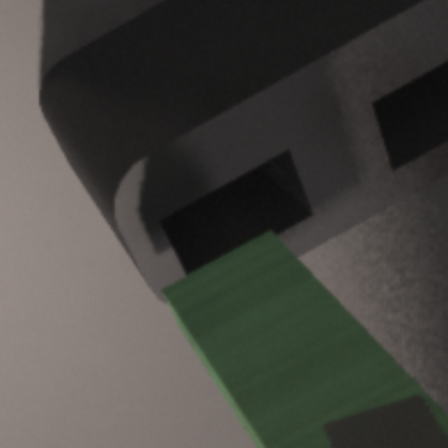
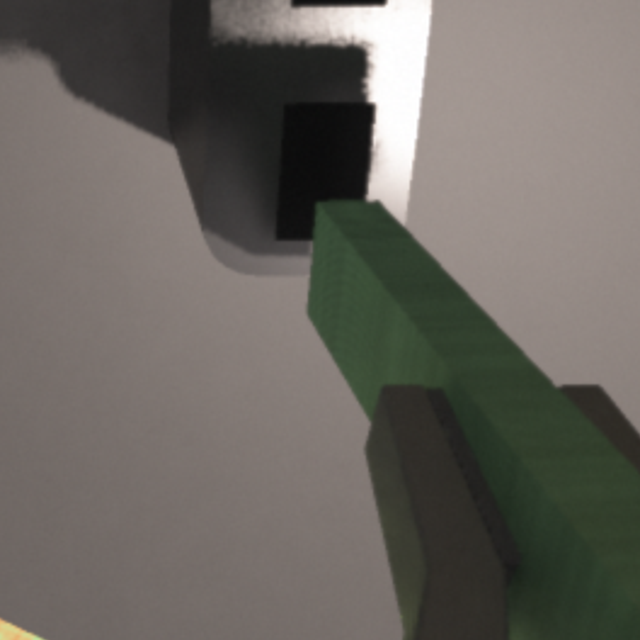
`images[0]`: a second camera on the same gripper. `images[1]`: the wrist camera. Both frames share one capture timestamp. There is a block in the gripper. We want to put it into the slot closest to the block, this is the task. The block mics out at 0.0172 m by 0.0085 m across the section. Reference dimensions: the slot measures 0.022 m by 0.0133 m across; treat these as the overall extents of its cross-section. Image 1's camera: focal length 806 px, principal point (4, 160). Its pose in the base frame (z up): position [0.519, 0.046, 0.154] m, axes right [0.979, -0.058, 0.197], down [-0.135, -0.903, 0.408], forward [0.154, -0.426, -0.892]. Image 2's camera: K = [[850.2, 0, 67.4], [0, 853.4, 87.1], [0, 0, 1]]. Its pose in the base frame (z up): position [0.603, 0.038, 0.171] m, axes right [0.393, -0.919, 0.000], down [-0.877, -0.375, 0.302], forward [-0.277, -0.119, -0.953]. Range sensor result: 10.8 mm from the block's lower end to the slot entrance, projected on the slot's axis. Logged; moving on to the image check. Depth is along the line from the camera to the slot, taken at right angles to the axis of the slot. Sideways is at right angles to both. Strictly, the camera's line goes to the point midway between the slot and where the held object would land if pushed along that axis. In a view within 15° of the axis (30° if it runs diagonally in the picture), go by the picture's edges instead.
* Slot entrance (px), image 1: (238, 217)
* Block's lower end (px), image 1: (223, 279)
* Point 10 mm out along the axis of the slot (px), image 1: (270, 251)
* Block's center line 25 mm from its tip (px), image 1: (323, 406)
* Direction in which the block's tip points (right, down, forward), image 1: [-0.22, -0.45, 0.86]
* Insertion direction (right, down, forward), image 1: [-0.20, -0.41, 0.89]
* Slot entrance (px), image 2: (324, 173)
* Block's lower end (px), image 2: (340, 256)
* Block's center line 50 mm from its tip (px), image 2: (564, 557)
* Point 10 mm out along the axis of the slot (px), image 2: (345, 202)
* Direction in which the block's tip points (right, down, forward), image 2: [-0.06, -0.30, 0.95]
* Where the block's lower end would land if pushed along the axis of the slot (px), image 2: (318, 221)
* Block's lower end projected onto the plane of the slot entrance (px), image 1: (192, 241)
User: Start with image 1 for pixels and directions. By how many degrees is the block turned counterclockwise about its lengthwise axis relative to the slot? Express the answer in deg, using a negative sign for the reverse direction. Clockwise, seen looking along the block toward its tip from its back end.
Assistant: -1
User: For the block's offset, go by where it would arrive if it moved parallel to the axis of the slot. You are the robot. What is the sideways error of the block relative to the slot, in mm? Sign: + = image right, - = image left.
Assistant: -7 mm
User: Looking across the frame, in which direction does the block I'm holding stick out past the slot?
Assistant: To the left.
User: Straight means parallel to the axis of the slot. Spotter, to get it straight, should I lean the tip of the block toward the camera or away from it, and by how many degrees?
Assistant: Away from the camera, 3°
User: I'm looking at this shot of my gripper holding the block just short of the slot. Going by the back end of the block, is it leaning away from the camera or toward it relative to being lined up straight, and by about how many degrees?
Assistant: Away from the camera, 3°
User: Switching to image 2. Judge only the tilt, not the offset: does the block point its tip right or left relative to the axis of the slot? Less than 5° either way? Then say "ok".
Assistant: ok
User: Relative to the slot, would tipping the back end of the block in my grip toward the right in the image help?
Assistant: No
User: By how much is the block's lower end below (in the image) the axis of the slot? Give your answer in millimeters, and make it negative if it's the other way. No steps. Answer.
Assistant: 8
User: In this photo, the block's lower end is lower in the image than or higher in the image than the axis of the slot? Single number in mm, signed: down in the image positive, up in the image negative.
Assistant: 8
